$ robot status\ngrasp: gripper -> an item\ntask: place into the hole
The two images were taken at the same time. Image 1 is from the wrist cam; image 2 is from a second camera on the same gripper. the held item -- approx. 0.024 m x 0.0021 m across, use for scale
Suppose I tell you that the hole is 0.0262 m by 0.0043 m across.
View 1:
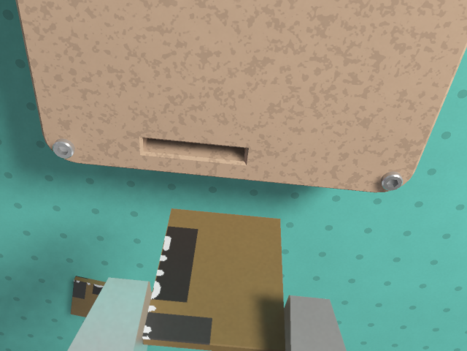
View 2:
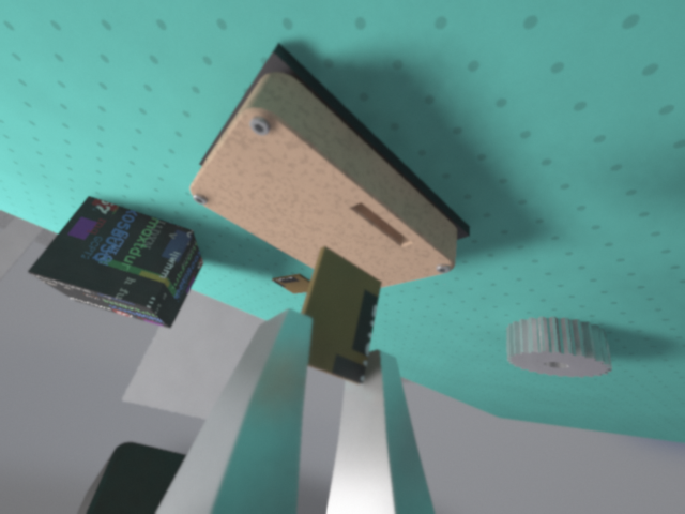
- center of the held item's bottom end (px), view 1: (225, 216)
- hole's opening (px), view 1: (193, 151)
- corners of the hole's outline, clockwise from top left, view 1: (142, 139), (245, 149), (244, 163), (142, 153)
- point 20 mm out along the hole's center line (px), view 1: (183, 204)
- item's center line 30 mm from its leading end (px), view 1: (214, 337)
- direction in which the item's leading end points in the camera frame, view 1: [0.05, -0.62, 0.78]
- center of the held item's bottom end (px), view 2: (353, 265)
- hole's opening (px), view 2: (382, 226)
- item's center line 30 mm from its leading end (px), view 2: (328, 364)
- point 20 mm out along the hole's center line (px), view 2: (372, 275)
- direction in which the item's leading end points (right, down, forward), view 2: [0.23, -0.85, 0.47]
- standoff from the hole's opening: 21 mm
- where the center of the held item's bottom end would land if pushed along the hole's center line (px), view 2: (366, 210)
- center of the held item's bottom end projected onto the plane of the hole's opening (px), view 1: (230, 159)
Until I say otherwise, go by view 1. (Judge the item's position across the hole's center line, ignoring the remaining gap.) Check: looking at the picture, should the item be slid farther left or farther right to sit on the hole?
Farther left
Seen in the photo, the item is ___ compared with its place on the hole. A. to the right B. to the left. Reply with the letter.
A
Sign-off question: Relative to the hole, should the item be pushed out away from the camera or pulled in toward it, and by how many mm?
In toward the camera, 1 mm
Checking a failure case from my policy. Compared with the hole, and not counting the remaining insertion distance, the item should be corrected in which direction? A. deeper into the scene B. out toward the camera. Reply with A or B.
B
